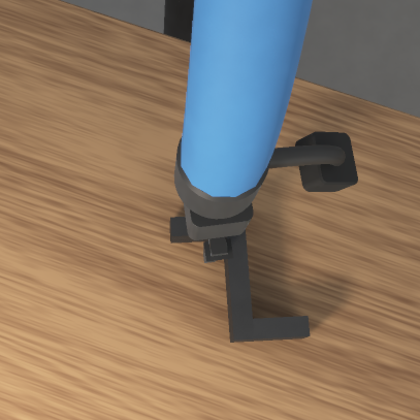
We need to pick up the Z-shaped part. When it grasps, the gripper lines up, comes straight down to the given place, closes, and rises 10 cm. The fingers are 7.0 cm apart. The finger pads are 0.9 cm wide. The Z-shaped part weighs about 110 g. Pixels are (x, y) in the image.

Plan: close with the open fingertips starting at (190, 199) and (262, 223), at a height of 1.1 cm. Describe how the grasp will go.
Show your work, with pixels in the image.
Way in: clear.
The fingers overlap it by 2.3 cm from their tips.
They only catch its edge, so the first finger pushes it aside.
Answer: A finger catches its edge, and pushes it aside.
